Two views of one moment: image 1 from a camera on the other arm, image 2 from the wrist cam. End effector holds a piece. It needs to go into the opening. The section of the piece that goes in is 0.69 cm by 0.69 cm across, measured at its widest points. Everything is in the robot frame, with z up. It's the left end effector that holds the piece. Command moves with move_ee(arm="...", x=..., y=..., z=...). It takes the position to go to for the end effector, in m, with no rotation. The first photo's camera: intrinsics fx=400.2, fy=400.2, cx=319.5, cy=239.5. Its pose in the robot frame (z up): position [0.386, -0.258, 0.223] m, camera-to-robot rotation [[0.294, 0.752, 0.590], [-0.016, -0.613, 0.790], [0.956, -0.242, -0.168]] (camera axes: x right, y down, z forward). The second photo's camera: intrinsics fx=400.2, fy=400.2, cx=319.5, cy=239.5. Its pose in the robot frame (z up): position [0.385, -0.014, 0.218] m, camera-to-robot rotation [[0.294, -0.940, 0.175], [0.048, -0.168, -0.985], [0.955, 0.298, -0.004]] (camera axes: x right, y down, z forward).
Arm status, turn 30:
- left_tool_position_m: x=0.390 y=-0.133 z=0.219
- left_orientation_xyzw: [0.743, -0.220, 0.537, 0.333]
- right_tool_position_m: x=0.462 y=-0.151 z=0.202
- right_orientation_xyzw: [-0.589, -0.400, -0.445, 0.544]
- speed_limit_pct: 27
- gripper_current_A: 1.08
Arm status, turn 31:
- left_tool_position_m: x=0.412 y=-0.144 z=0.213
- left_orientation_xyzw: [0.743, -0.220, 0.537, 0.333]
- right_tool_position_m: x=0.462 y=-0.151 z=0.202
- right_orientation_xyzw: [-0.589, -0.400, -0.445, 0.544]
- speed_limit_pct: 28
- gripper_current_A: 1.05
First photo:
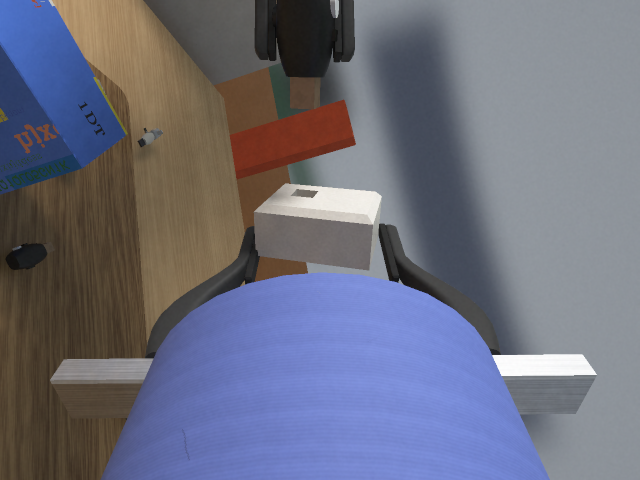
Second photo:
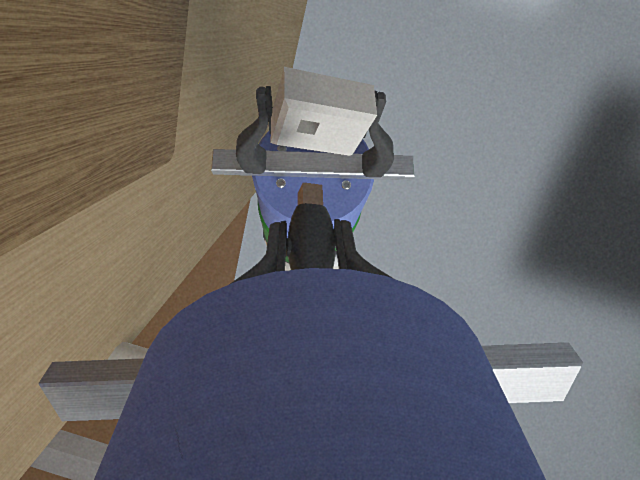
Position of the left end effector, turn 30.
x=0.390 y=-0.133 z=0.219
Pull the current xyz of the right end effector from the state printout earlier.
x=0.462 y=-0.151 z=0.202
